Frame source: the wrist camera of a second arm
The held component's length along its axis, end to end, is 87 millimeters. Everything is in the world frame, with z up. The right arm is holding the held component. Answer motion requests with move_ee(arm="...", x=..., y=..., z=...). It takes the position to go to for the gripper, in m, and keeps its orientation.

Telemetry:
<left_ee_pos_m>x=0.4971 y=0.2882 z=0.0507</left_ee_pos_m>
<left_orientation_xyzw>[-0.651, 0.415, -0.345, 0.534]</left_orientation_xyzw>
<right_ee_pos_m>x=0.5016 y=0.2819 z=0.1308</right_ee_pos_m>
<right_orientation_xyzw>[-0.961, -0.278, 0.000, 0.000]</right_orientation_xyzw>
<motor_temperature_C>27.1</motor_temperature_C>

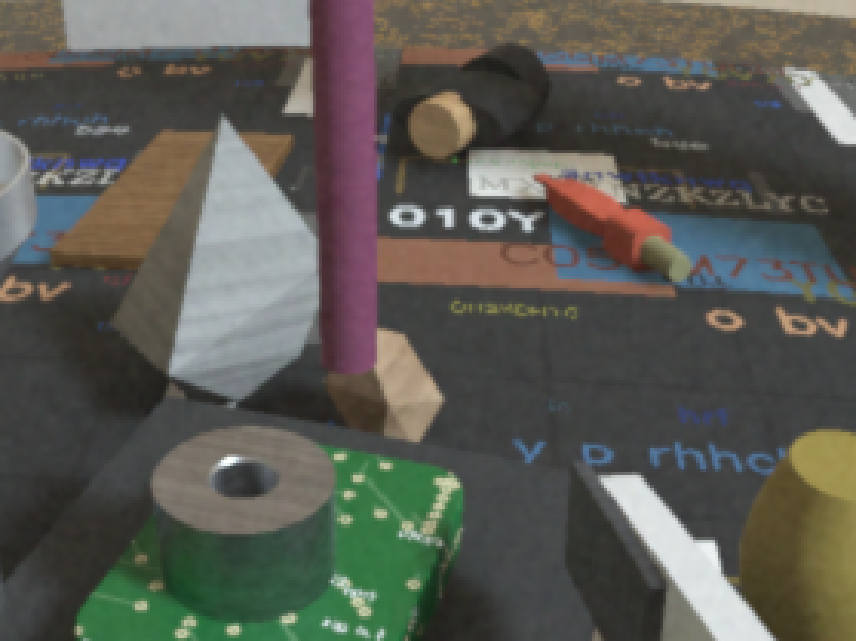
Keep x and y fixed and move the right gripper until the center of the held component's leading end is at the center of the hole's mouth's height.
move_ee(arm="right", x=0.5016, y=0.2819, z=0.1130)
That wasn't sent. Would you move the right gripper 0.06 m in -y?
move_ee(arm="right", x=0.5016, y=0.2219, z=0.1308)
